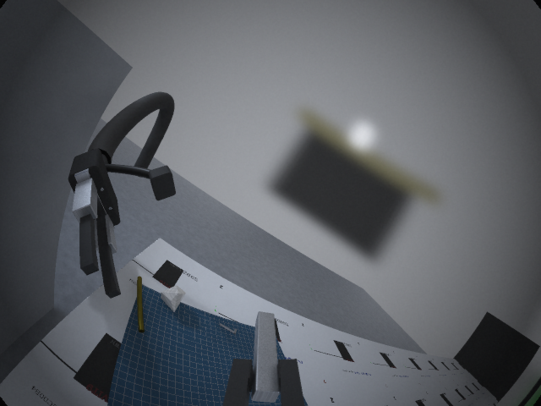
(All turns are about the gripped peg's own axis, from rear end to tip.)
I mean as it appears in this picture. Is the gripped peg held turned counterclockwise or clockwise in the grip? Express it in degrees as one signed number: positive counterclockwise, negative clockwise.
-13

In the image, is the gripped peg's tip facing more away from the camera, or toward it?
away
